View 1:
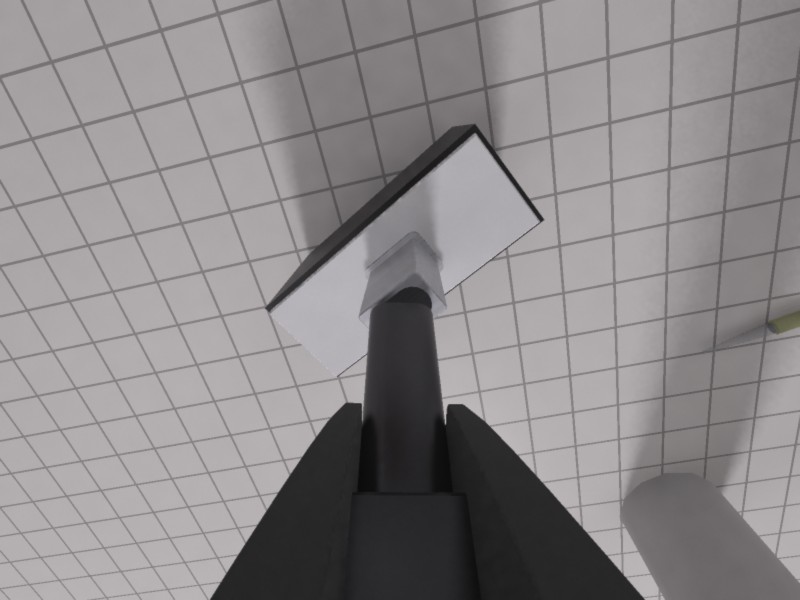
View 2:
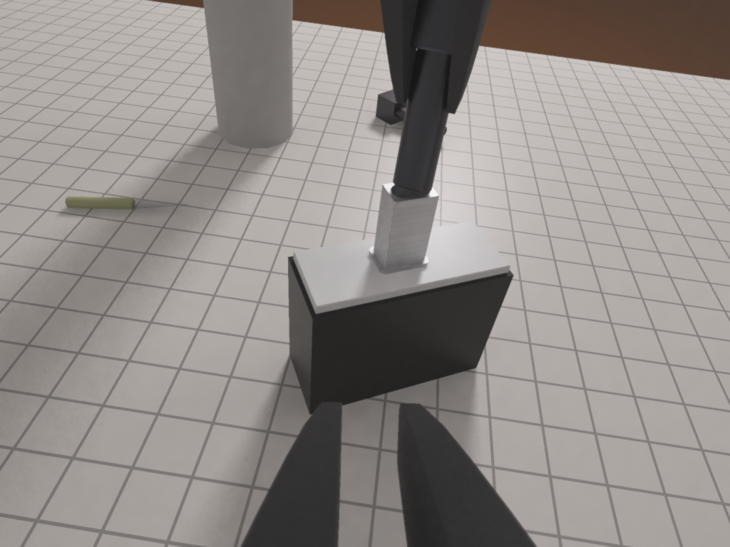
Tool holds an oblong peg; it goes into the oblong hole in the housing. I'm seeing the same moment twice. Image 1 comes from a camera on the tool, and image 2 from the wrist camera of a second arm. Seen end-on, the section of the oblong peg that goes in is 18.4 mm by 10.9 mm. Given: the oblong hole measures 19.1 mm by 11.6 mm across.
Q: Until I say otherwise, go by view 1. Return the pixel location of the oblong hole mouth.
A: x=402, y=312
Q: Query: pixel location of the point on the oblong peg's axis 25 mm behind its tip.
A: x=402, y=383
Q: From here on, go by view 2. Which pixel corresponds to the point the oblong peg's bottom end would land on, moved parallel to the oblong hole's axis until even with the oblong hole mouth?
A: x=411, y=189
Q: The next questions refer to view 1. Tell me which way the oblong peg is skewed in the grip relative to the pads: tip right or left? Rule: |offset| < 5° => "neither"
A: neither
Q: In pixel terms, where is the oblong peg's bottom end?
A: x=401, y=315
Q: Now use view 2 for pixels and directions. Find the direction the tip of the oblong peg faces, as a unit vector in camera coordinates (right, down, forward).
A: [-0.15, 0.88, 0.46]
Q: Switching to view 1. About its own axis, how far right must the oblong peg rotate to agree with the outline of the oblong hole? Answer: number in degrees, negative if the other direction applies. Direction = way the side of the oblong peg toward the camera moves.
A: -43
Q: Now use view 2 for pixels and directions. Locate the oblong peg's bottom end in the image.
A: x=411, y=186
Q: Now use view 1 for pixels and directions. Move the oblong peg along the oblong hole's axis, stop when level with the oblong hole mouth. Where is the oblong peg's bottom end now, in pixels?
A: x=401, y=313
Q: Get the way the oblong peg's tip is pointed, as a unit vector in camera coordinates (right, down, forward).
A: [-0.01, -0.62, 0.78]
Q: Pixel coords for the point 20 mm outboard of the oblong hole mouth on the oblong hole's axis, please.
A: x=401, y=345
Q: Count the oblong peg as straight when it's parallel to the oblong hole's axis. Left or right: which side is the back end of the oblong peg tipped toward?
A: Right
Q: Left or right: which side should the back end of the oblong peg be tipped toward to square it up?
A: Left
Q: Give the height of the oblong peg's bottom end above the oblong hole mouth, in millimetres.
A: 1.6
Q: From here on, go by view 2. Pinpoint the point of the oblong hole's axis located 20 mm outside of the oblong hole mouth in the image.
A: x=417, y=151
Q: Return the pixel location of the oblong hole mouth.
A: x=410, y=189
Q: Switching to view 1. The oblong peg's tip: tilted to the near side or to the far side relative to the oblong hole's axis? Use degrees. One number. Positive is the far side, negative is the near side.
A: -16
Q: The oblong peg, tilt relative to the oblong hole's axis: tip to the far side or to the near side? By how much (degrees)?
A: 16° to the near side
